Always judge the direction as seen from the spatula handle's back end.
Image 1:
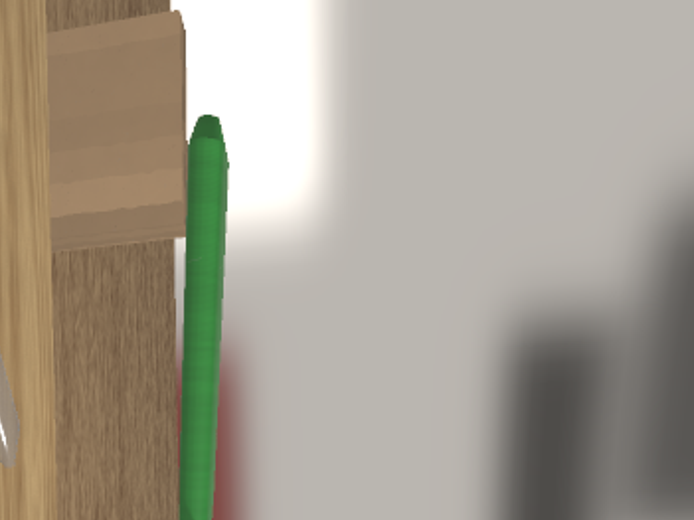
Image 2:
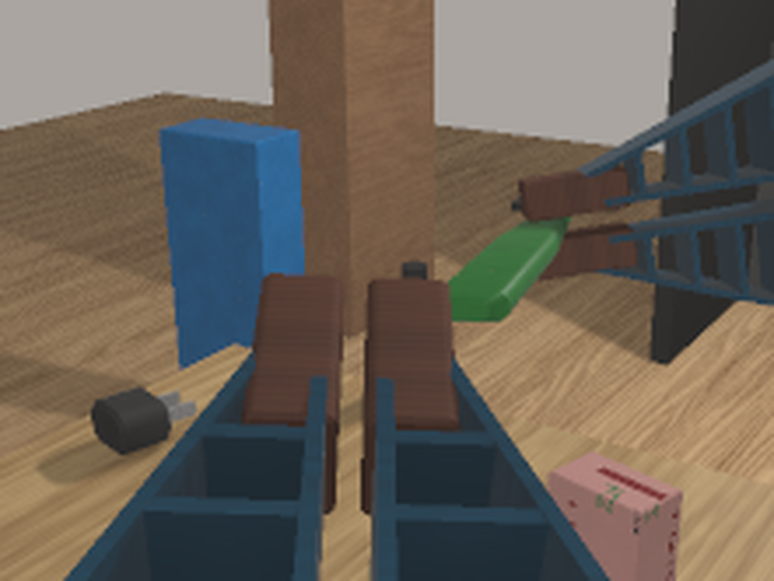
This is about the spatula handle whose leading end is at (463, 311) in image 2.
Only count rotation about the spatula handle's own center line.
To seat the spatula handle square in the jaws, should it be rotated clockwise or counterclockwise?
Clockwise
